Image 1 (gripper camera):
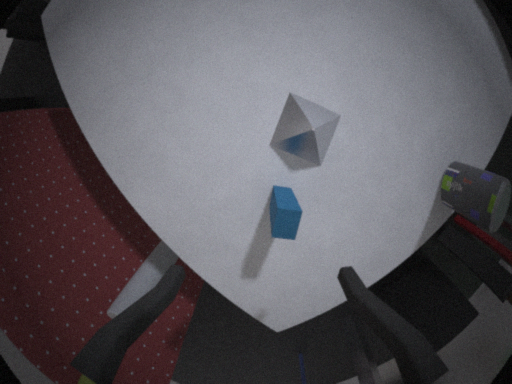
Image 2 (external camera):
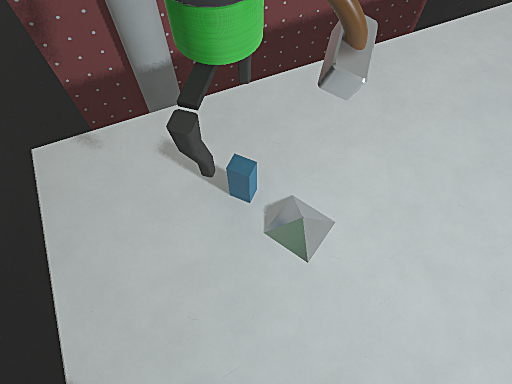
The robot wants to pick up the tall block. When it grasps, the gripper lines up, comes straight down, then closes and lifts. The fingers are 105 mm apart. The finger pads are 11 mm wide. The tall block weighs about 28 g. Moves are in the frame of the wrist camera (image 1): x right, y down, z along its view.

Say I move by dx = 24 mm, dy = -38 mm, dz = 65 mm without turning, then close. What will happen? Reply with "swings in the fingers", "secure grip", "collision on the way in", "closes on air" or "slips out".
secure grip

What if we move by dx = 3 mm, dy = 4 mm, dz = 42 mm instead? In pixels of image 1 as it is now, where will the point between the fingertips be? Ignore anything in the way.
(263, 260)

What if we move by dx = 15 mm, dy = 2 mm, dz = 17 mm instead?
(281, 268)

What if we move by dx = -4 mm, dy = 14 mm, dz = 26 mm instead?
(255, 278)

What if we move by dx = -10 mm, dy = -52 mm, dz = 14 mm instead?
(245, 196)
